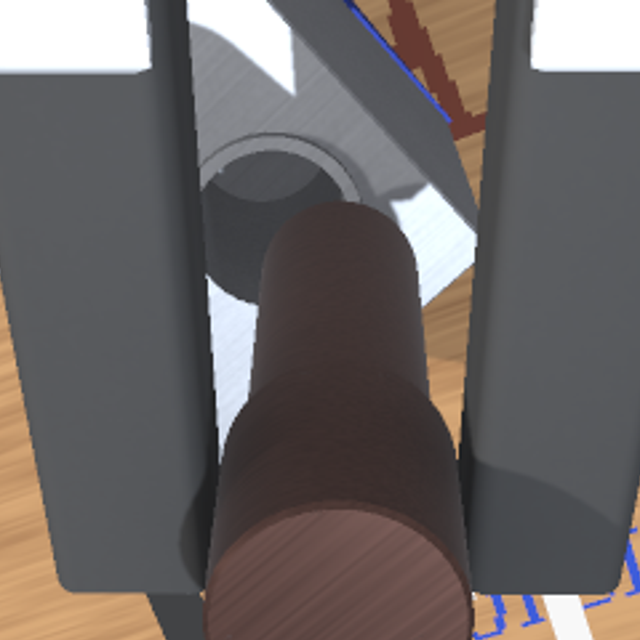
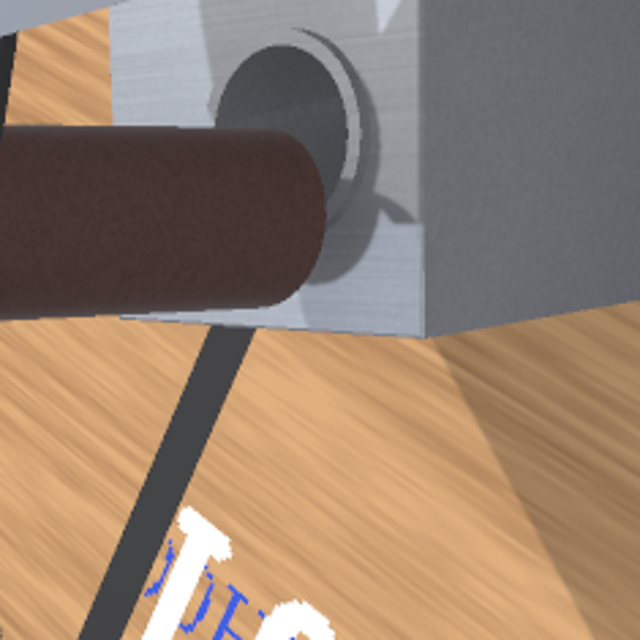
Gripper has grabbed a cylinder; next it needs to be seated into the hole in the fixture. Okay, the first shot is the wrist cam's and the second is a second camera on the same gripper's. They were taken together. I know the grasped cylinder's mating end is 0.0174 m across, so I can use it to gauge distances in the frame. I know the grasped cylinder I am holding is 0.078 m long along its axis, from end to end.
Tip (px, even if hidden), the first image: (339, 273)
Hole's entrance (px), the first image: (271, 230)
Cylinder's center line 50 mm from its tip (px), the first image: (338, 469)
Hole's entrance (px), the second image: (278, 137)
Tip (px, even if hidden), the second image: (274, 218)
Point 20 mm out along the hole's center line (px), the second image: (124, 152)
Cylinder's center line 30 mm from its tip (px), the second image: (27, 223)
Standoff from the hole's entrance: 3.8 mm
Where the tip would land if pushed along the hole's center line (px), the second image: (302, 214)
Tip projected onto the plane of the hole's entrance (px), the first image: (337, 259)
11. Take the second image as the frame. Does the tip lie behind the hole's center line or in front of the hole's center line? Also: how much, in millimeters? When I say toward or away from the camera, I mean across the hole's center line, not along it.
In front, 2.6 mm
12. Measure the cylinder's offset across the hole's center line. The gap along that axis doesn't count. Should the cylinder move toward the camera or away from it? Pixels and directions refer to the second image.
away
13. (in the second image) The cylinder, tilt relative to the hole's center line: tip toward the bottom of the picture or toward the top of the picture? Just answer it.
Down
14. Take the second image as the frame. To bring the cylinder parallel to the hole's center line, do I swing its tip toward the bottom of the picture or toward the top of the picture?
Up
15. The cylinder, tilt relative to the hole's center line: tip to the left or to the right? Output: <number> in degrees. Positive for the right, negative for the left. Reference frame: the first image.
4
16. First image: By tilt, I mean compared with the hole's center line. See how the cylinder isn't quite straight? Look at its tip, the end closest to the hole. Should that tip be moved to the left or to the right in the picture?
Left
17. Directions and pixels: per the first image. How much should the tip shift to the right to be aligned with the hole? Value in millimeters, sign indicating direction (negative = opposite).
-6.9
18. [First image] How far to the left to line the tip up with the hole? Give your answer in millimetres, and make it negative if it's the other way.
6.9
